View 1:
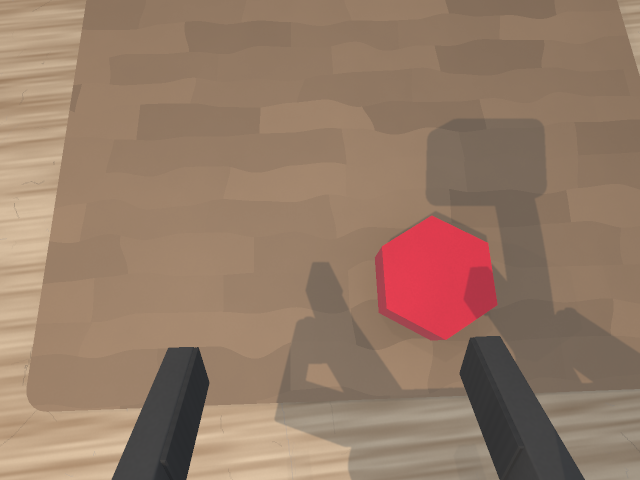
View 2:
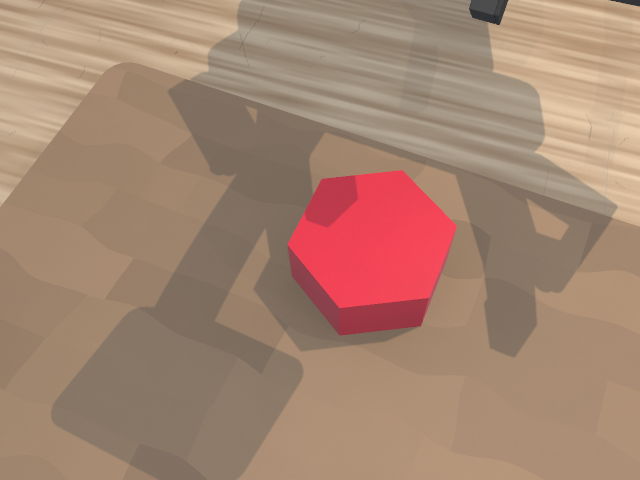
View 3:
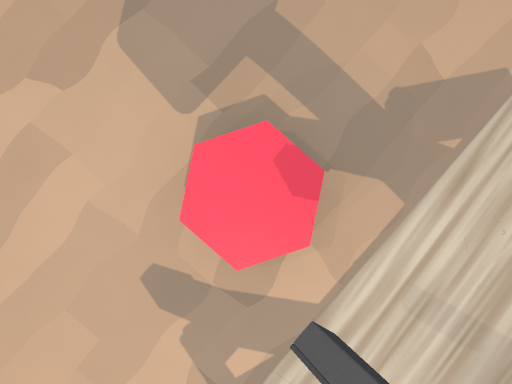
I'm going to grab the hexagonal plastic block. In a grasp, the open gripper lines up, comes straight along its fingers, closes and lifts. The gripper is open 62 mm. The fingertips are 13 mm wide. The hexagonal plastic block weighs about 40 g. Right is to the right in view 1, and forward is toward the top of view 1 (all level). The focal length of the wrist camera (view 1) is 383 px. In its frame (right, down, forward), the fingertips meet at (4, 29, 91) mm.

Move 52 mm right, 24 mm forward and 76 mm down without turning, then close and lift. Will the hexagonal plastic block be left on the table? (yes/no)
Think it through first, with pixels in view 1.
Open fingertips: (375, 300) and (512, 295)
Their height above the table: 14 mm
Way in: clear.
The fingers overlap it by 20 mm from their tips.
Width at the pads: 46 mm
Once gripped, the pads press on it head-on.
Weight: about 40 g
Center of mass: (431, 279)
The pads can hold that.
Answer: no

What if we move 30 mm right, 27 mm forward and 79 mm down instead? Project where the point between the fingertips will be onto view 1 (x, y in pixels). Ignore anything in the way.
(393, 290)

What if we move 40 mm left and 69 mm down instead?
(231, 353)

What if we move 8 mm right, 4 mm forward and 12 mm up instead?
(375, 342)

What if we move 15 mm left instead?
(270, 360)
